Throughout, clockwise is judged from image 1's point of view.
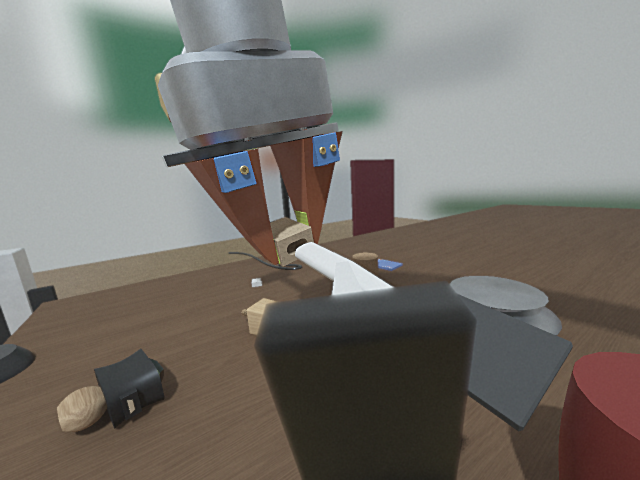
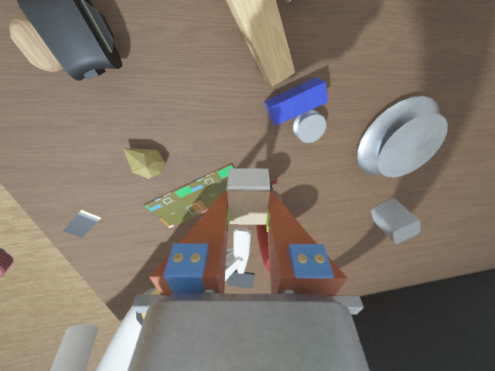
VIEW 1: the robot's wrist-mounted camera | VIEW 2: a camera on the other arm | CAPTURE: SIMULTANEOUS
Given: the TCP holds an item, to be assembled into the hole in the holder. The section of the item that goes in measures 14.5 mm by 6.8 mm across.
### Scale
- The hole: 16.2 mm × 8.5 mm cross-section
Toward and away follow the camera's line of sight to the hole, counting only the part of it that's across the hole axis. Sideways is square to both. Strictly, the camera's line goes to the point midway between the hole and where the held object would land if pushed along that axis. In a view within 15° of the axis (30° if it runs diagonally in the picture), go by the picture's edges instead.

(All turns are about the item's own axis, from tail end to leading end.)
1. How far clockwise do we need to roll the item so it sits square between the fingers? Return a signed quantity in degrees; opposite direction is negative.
7.1
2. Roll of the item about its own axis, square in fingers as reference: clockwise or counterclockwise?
counterclockwise
